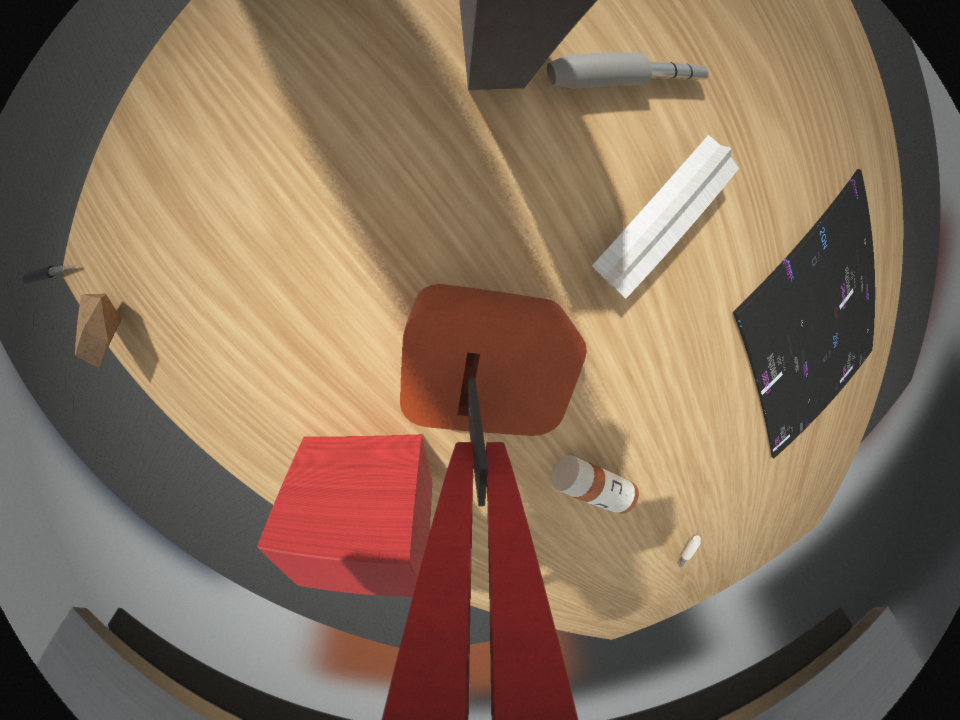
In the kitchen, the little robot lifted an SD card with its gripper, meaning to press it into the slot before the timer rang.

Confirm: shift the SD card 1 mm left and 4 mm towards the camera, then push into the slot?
No. Swing the SD card's rear end 3° left and 11° towards the camera, pivoting on its leading end. Turn it 9° clockwise, as seen from its rear end. Then make that move, and slide it straight in.
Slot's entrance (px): (467,386)
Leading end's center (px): (471,403)
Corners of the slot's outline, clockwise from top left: (467,352), (480,353), (468,416), (457,415)
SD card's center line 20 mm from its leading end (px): (478,454)
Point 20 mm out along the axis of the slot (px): (469,426)
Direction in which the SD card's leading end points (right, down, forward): [-0.11, -0.67, 0.74]
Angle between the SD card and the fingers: 22°
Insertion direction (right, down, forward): [-0.05, -0.51, 0.86]
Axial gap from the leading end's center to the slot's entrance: 4 mm
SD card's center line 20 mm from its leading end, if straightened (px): (474,446)
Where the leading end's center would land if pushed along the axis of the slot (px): (471,395)
